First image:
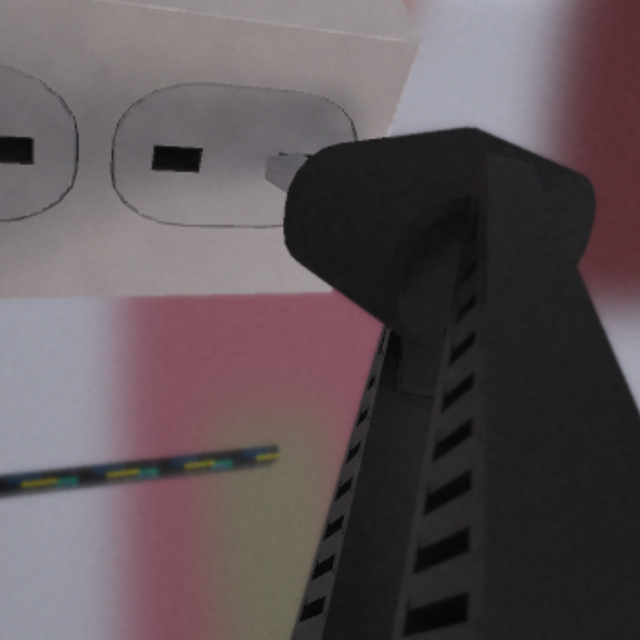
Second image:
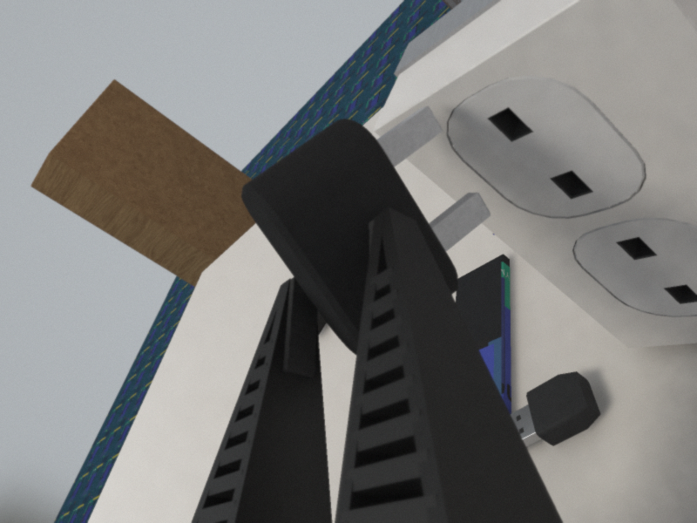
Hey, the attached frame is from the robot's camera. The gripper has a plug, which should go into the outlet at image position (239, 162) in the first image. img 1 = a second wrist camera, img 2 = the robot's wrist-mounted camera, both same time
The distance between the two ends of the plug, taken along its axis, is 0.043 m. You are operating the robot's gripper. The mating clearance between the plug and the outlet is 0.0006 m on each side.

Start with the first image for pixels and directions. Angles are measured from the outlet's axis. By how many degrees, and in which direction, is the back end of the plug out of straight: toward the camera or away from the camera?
13°, toward the camera

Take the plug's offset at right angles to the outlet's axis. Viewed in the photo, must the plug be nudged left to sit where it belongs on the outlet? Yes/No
Yes

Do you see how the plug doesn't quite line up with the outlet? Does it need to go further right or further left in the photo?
It needs to go further left.

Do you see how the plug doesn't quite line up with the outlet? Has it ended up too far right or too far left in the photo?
It's ended up too far right.

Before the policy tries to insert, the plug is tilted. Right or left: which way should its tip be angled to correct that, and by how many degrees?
Right, 27 degrees

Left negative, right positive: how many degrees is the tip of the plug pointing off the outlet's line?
-27°

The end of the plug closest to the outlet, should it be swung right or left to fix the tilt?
It should be swung right.

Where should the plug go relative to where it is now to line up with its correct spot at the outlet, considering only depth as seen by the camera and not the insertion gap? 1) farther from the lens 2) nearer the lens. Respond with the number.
1

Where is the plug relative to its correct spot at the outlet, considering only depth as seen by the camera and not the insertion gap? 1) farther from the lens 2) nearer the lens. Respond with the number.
2

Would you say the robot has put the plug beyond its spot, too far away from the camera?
No
